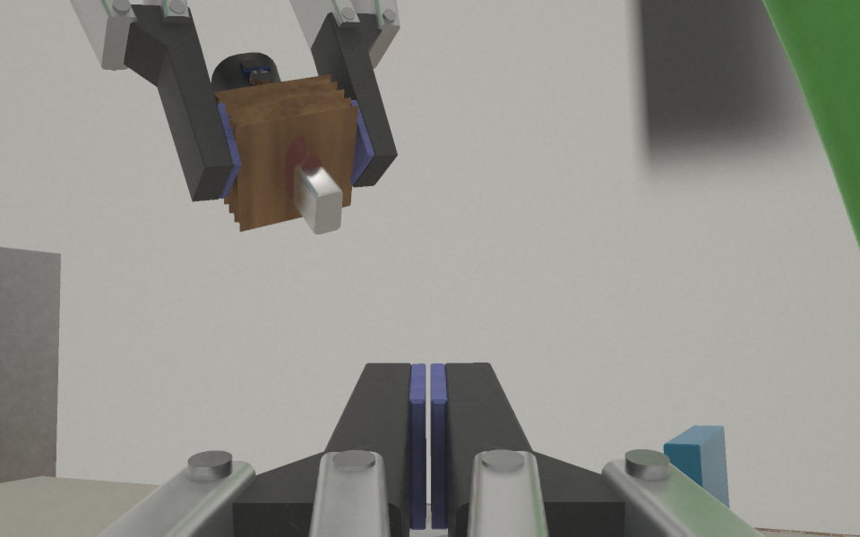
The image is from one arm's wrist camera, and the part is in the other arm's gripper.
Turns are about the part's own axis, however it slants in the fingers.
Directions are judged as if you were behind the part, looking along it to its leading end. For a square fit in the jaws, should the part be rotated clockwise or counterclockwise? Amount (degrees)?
Counterclockwise, 7.6 degrees
